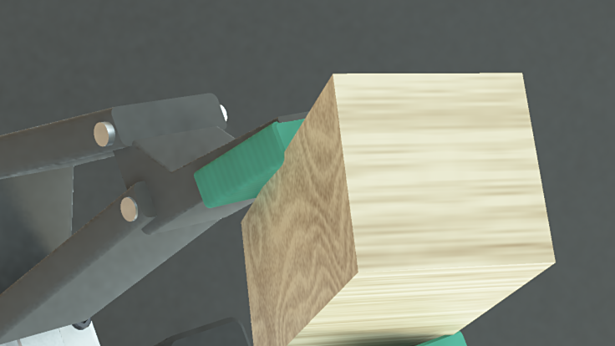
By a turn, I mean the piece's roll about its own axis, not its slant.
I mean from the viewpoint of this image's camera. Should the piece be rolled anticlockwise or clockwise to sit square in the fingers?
anticlockwise
